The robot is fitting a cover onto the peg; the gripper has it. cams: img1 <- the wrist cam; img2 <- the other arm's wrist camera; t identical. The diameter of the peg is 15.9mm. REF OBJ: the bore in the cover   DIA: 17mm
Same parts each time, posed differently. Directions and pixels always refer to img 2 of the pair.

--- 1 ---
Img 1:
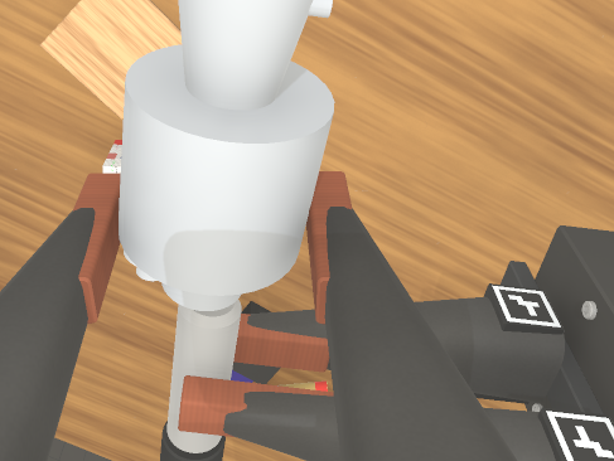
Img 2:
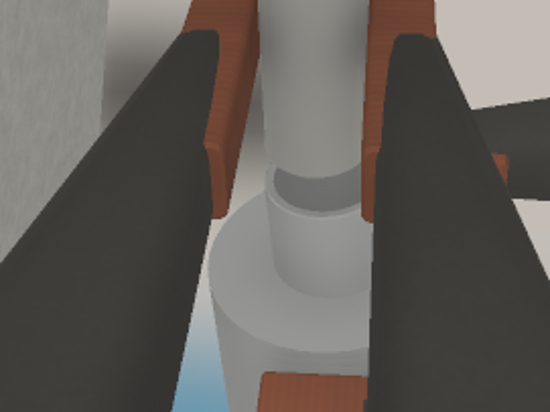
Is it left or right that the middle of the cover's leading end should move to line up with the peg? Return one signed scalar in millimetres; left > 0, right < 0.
1.4
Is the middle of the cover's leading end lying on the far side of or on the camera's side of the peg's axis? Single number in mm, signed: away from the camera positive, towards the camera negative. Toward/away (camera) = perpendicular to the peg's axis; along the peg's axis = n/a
2.5
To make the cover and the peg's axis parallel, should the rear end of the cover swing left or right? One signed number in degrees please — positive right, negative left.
-3.1
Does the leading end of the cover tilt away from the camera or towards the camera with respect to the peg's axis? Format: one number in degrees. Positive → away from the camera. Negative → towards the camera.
1.7
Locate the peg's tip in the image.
(317, 153)
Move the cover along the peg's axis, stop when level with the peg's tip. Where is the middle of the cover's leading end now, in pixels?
(326, 142)
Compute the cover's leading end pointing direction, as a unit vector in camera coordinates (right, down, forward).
[-0.06, -0.89, -0.45]

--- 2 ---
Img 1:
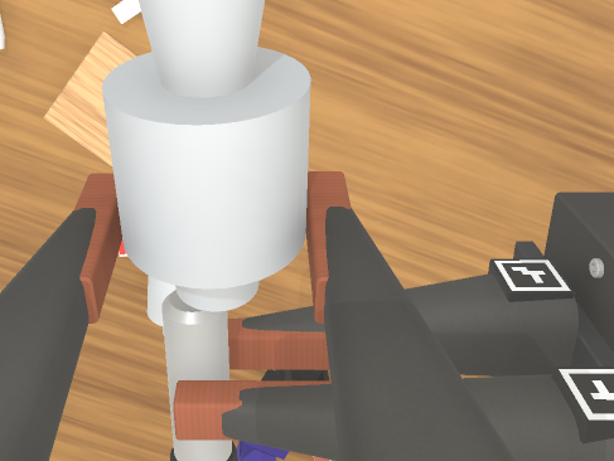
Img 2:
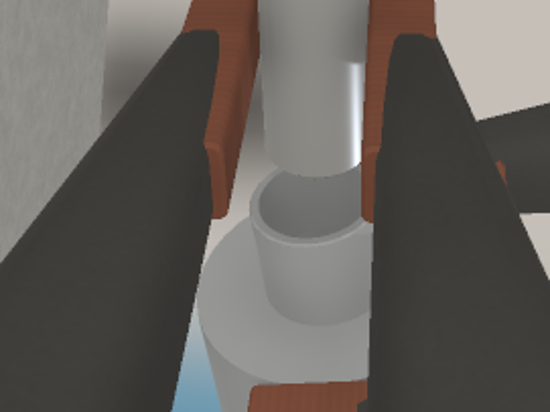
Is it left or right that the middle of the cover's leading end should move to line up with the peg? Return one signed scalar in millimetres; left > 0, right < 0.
-0.6
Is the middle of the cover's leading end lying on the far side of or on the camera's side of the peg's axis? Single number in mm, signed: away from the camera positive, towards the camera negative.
-5.8
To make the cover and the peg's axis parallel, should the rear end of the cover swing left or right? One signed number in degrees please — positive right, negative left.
-6.3
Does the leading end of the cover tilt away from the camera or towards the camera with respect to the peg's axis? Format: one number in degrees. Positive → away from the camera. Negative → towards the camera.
0.6
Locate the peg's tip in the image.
(317, 153)
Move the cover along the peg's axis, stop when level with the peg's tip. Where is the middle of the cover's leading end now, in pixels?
(314, 178)
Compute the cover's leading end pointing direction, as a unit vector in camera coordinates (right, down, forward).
[-0.11, -0.88, -0.46]
